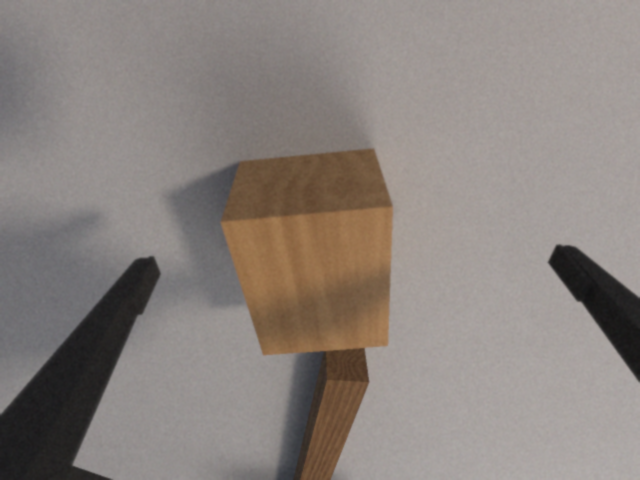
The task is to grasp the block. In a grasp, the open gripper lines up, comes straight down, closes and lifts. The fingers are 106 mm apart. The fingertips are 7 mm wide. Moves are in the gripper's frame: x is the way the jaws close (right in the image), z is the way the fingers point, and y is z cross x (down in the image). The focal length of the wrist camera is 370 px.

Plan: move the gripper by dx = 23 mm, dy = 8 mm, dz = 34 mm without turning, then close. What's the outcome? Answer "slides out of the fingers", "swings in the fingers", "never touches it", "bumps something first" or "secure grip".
bumps something first

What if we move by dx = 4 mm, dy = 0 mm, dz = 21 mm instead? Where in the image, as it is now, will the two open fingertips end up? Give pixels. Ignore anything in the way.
(192, 219) and (530, 210)

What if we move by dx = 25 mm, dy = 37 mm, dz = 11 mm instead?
(269, 320) and (568, 312)

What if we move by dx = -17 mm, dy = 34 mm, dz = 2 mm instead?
(139, 338) and (460, 329)

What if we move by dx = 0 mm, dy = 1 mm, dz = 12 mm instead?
(171, 238) and (529, 227)

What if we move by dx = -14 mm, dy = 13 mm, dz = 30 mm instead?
(157, 235) and (456, 226)

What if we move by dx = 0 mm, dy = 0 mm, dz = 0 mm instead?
(159, 264) and (552, 253)

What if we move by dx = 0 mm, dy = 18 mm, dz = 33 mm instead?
(200, 239) and (487, 231)

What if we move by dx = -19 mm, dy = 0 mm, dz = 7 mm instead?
(99, 249) and (473, 239)
